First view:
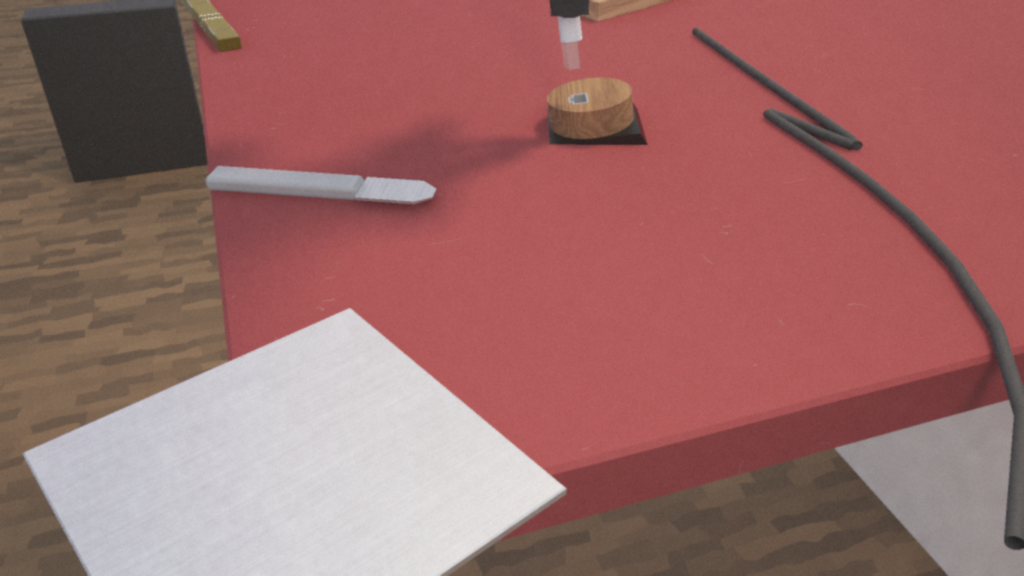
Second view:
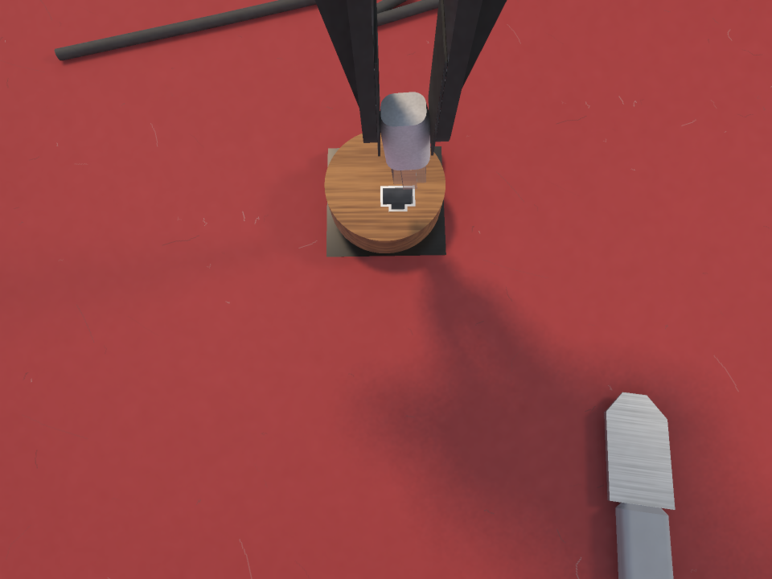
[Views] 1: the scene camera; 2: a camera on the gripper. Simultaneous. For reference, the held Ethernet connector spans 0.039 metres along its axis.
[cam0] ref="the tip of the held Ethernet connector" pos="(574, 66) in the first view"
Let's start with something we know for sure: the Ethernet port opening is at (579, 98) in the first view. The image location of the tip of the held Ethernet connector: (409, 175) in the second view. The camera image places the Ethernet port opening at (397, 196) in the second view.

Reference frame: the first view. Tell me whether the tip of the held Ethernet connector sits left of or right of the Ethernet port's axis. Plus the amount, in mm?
Left, 1.5 mm
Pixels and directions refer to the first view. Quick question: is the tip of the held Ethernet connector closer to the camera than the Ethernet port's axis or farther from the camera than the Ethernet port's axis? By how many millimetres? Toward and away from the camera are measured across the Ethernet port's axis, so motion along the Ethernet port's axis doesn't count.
Closer, 4.0 mm
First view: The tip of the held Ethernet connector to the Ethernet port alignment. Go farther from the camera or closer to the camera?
Farther
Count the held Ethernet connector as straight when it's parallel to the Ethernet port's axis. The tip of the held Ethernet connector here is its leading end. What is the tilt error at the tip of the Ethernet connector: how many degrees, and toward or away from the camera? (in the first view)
5.1° toward the camera
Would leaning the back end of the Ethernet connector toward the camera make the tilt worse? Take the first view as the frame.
No
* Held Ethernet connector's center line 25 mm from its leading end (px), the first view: (569, 21)
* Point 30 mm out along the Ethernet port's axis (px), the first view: (574, 48)
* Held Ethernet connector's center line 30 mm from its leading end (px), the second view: (405, 128)
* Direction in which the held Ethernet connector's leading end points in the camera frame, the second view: [0.10, 0.22, 0.97]
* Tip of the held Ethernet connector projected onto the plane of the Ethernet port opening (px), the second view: (407, 199)
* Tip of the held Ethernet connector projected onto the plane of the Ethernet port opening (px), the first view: (577, 101)
